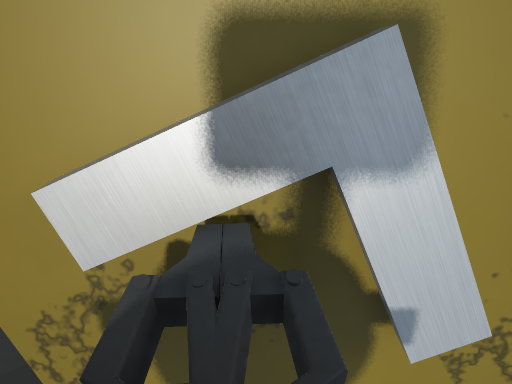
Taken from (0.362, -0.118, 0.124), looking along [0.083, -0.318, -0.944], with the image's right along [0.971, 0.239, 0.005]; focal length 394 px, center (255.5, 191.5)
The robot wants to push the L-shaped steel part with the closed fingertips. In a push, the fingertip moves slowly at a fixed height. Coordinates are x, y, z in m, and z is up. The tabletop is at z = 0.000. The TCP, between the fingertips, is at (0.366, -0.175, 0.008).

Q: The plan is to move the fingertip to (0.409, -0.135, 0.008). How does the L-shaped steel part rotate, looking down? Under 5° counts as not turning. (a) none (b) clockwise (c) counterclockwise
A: a
